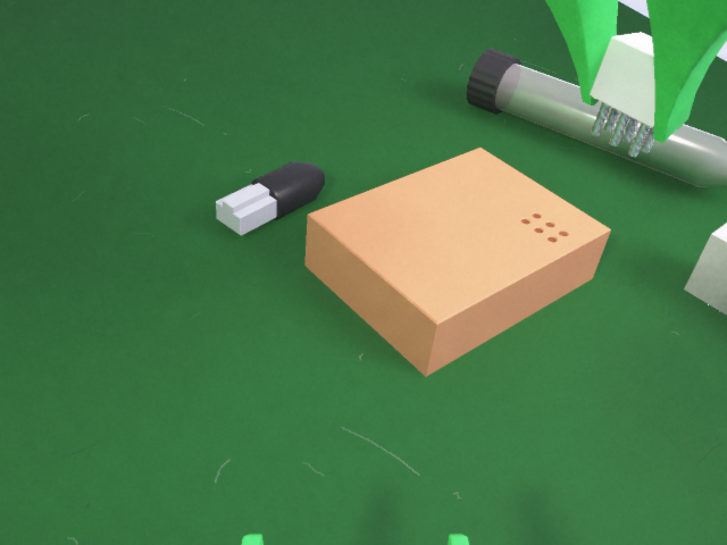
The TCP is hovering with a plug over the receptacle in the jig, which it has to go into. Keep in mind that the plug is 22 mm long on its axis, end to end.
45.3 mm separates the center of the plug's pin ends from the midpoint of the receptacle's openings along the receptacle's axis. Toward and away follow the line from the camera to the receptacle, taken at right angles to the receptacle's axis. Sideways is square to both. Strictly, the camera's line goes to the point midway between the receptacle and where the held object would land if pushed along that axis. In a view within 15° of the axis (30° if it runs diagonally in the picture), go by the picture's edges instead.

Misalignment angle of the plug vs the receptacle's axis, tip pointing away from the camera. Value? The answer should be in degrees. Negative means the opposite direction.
-5.4
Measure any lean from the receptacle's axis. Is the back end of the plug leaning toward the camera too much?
No
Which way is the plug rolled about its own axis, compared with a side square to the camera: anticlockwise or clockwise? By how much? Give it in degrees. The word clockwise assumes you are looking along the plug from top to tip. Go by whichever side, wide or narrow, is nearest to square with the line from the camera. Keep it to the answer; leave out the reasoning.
Clockwise, 25.6°
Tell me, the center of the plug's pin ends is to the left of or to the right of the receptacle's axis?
Right
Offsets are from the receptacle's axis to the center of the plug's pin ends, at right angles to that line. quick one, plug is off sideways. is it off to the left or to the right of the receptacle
to the right
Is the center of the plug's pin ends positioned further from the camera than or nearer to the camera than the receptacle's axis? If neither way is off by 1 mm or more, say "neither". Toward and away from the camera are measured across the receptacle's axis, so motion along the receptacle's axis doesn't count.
Nearer
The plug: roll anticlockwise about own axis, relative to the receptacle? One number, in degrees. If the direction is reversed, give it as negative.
0.0
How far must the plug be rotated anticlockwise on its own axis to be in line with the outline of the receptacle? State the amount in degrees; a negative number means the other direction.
0.0
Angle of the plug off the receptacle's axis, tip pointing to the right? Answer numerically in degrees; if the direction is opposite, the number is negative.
-3.3
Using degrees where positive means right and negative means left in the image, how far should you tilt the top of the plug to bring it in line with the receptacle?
-3.3°
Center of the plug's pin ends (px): x=619, y=142
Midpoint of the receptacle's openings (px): x=544, y=226
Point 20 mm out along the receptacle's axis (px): x=562, y=168
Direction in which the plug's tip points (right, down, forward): [-0.18, 0.79, 0.58]
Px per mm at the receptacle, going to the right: 3.5
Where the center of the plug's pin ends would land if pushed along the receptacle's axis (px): x=565, y=293
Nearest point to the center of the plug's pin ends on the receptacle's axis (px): x=588, y=83
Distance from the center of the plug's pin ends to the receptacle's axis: 29.1 mm
